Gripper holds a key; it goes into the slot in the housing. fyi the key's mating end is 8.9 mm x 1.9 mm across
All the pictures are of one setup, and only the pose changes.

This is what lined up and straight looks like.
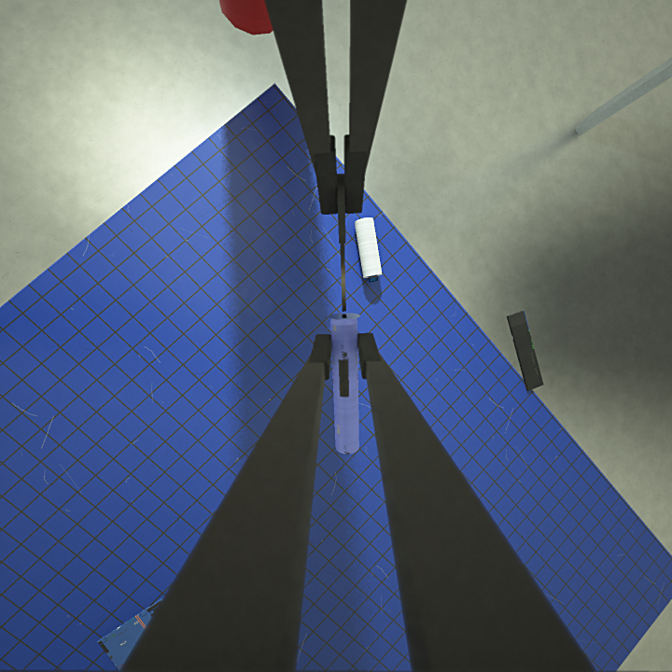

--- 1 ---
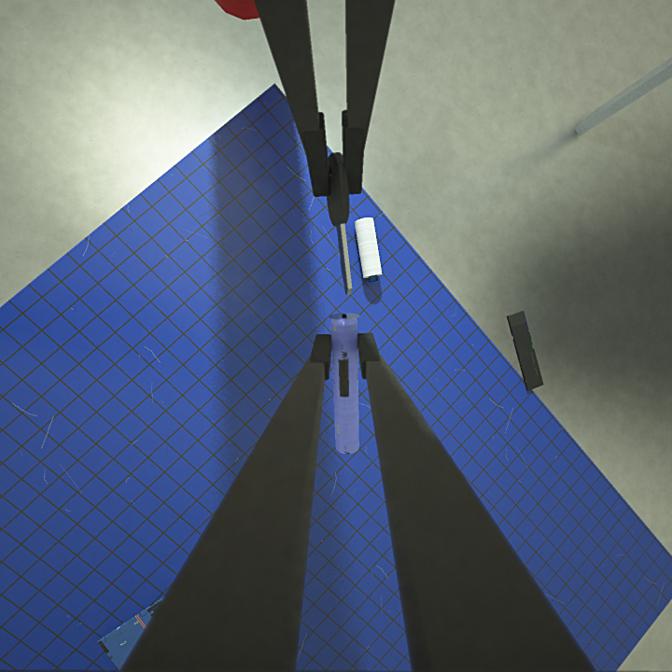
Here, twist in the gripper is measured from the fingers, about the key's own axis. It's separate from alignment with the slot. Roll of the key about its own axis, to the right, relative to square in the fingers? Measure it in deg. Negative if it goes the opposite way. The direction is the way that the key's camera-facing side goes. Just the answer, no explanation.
14
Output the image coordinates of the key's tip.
(348, 294)

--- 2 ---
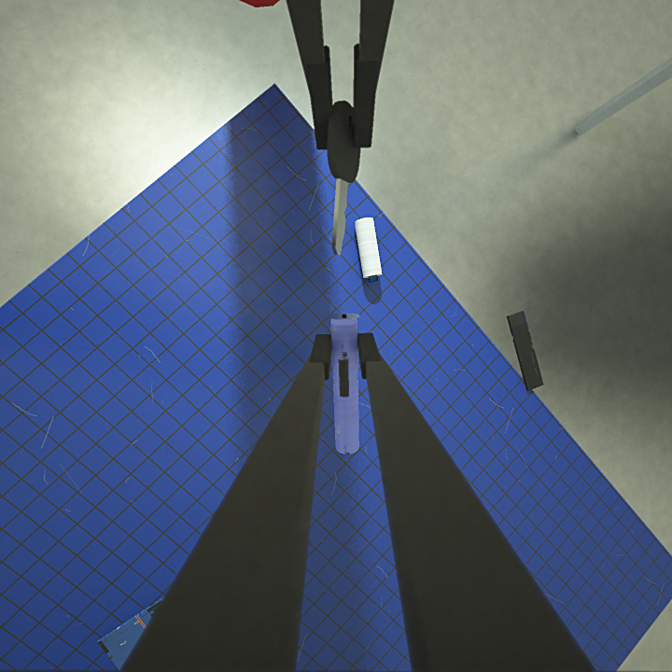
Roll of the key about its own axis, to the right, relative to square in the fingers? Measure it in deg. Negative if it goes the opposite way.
-23
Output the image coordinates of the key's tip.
(337, 254)

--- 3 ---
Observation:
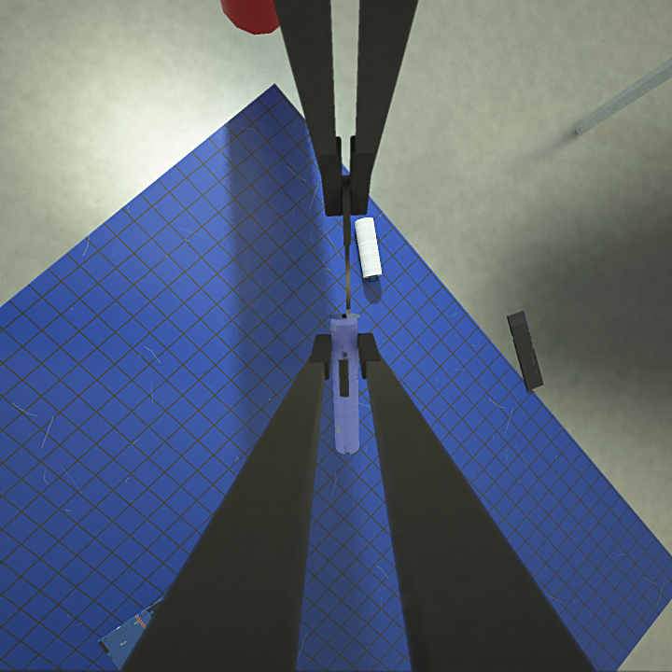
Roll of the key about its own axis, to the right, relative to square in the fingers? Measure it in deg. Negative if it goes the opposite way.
0
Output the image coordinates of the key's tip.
(348, 313)

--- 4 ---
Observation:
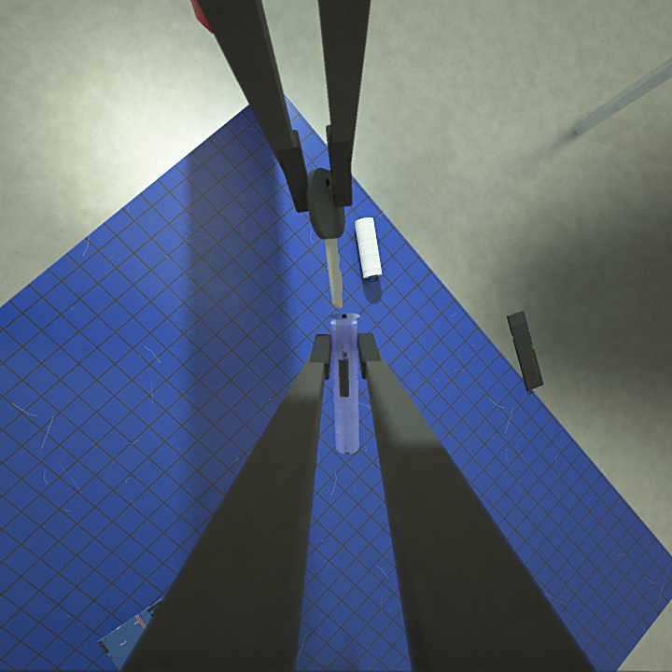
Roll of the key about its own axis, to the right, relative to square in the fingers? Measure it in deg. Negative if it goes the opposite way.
-25
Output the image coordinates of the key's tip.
(339, 307)

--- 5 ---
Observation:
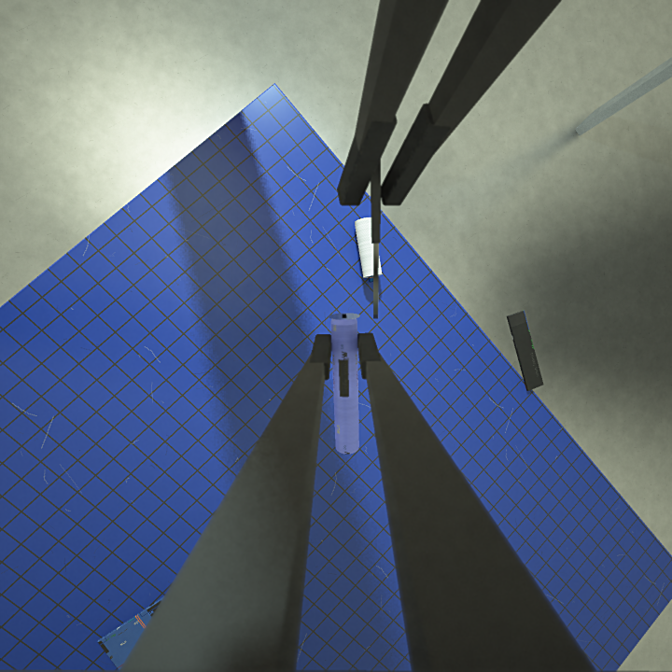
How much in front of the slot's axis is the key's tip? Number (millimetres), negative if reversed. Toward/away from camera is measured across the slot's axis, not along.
16.3
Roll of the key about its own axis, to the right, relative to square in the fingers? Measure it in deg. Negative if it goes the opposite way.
-24
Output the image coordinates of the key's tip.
(375, 317)

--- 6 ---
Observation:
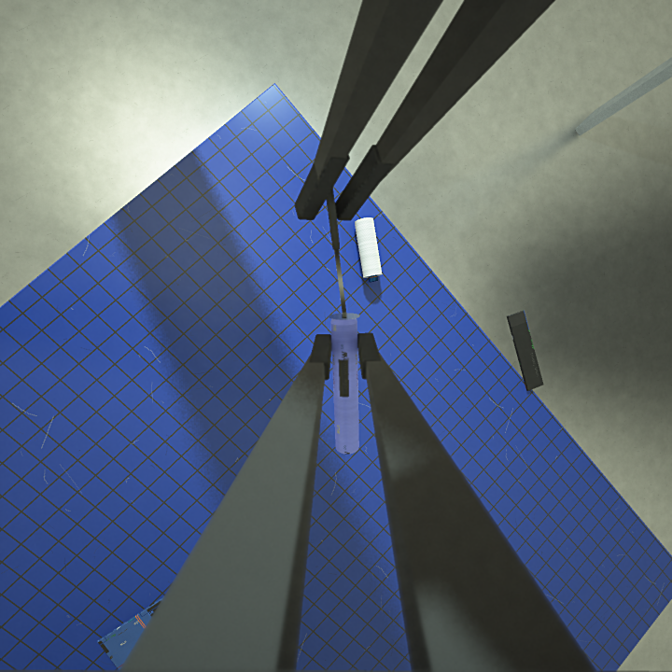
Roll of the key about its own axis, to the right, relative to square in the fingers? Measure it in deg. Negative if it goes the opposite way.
-28
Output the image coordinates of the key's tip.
(344, 316)

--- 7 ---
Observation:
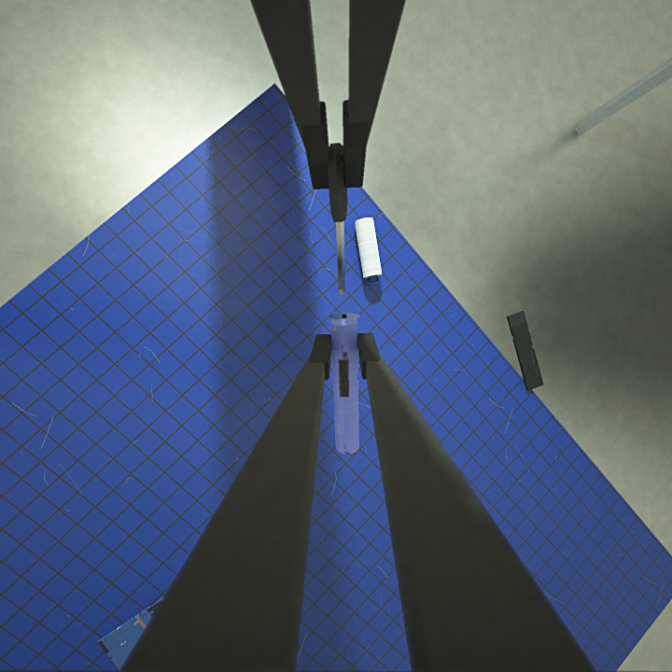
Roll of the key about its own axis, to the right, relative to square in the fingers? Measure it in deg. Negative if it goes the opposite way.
-9
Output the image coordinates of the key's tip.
(342, 293)
